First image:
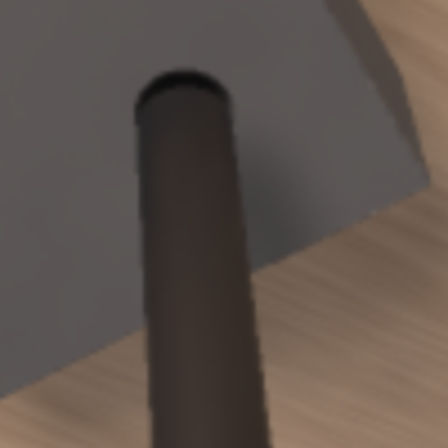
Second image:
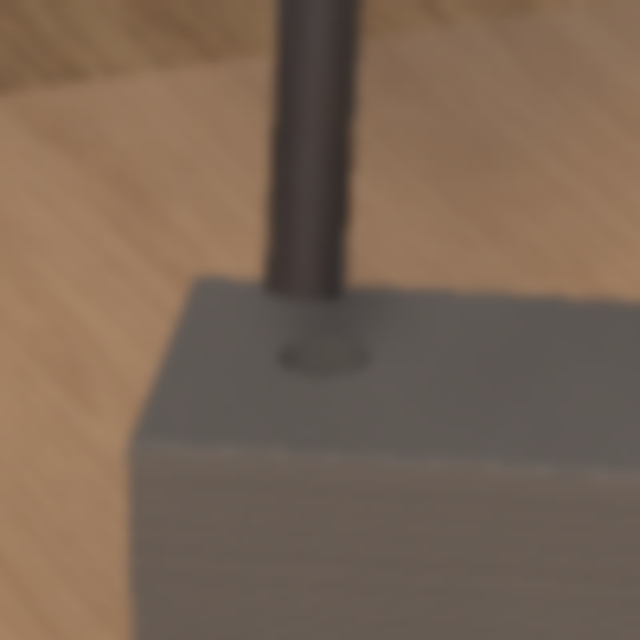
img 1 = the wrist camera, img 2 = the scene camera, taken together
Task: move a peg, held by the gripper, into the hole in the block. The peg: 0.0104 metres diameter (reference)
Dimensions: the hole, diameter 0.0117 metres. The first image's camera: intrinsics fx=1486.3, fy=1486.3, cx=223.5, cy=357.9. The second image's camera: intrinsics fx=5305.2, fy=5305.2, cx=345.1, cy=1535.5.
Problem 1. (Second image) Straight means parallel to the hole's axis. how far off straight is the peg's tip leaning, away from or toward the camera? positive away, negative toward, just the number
-7.7°

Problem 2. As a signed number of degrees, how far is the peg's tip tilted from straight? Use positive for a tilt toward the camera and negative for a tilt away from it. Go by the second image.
+7.7°

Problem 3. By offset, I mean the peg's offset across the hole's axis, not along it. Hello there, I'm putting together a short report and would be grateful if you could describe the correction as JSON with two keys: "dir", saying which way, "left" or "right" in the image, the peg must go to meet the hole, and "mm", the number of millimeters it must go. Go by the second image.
{"dir": "right", "mm": 2.5}

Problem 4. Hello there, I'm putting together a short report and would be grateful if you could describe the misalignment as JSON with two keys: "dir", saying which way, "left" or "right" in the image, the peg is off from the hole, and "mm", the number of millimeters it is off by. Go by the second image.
{"dir": "left", "mm": 2.5}

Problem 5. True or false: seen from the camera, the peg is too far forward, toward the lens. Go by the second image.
True

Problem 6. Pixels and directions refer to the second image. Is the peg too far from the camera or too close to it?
Too close to the camera, by 3.3 mm.

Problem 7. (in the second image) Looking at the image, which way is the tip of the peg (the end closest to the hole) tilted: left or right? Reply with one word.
left

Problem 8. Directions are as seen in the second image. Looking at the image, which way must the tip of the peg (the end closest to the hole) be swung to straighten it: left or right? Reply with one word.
right

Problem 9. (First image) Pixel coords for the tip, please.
[184, 127]

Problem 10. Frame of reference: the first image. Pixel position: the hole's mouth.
[184, 115]

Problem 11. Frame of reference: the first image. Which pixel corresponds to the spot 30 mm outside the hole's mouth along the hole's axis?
[187, 262]

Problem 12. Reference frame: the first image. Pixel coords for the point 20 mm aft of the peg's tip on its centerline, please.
[194, 251]

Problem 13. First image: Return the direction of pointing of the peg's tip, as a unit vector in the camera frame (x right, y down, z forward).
[-0.07, -0.72, 0.69]

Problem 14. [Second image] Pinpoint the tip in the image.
[304, 290]

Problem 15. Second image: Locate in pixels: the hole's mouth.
[324, 357]

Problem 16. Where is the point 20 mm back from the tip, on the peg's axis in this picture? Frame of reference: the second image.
[313, 127]

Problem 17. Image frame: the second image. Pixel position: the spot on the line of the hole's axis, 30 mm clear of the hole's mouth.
[324, 126]

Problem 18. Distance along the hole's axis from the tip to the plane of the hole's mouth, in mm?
10.3 mm

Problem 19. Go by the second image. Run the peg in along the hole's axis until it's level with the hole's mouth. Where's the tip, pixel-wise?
[304, 368]

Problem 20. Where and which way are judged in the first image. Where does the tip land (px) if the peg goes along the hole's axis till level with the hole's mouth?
[183, 83]

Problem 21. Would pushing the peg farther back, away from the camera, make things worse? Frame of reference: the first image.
No

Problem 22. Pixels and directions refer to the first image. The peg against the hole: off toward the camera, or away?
toward the camera
